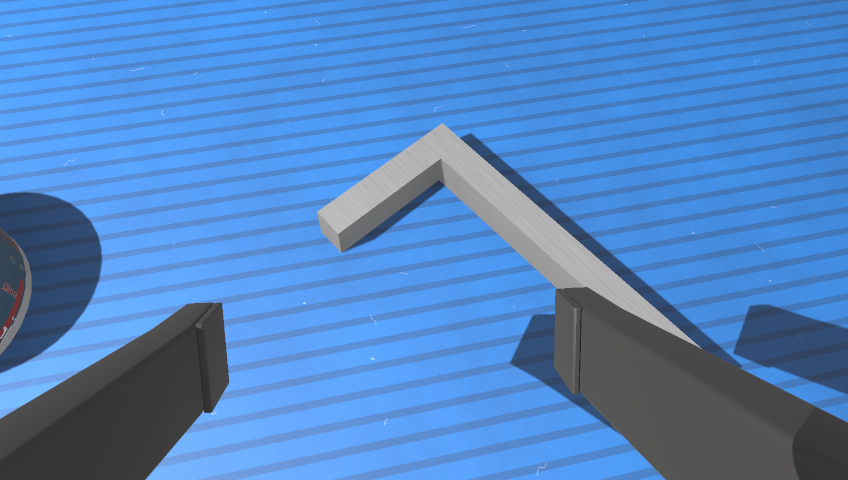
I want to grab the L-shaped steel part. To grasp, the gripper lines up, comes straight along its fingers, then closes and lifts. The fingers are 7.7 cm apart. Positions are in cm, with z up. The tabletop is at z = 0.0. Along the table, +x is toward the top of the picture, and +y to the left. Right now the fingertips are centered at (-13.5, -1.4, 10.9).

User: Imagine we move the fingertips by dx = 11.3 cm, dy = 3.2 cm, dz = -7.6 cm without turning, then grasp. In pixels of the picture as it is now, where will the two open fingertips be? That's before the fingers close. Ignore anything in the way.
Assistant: (234, 147) and (417, 142)

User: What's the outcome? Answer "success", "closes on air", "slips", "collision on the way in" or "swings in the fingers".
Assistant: closes on air

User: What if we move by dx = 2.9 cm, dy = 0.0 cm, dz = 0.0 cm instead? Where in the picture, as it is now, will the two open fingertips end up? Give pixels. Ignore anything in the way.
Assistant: (242, 233) and (542, 222)

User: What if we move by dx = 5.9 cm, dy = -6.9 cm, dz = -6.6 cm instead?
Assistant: (481, 252) and (684, 245)

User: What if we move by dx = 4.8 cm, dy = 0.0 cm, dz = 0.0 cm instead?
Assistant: (253, 172) and (537, 164)

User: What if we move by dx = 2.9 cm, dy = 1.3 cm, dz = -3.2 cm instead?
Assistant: (221, 285) and (479, 274)

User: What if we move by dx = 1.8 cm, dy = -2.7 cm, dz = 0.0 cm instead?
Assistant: (348, 273) and (654, 261)

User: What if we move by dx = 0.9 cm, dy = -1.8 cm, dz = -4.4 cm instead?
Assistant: (328, 366) and (580, 354)

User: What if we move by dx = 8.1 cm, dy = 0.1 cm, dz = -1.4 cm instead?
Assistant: (271, 110) and (515, 104)

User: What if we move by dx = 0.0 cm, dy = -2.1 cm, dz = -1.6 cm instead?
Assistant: (324, 364) and (621, 350)
